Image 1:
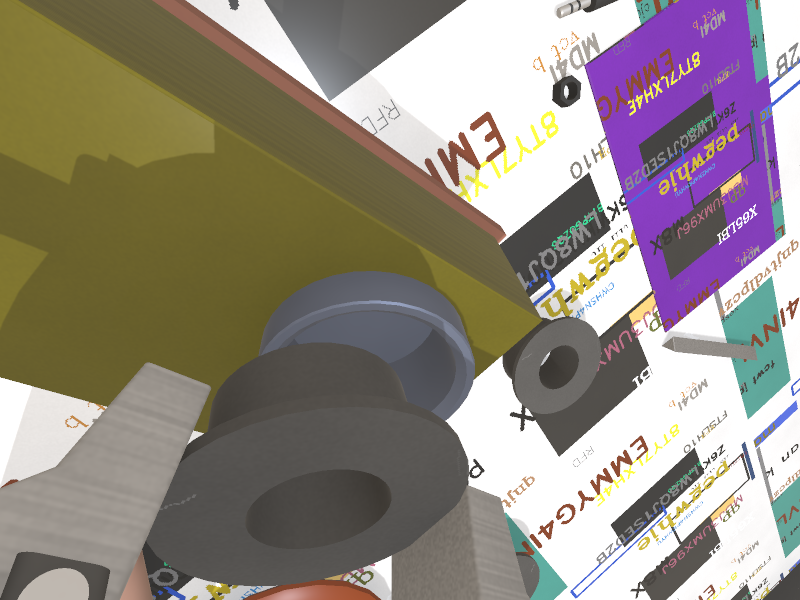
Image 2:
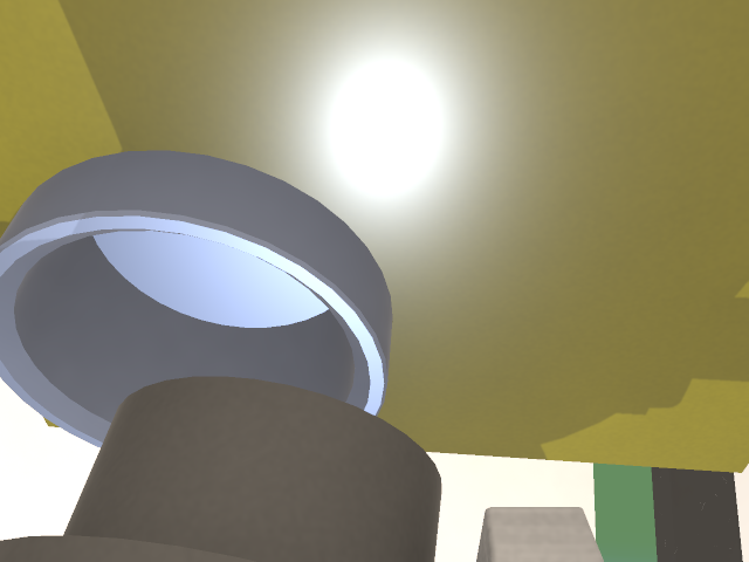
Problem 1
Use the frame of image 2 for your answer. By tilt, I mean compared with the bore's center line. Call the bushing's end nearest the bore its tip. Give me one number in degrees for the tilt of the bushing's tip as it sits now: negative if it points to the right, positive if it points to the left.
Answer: -3°
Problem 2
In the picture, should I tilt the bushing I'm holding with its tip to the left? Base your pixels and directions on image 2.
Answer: Yes
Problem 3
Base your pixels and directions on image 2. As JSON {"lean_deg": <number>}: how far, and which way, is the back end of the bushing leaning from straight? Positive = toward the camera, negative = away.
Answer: {"lean_deg": -7}
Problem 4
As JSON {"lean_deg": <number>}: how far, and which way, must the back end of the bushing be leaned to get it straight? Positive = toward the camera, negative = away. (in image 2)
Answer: {"lean_deg": 7}
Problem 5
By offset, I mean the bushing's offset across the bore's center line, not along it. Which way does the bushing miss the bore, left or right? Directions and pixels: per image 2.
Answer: right
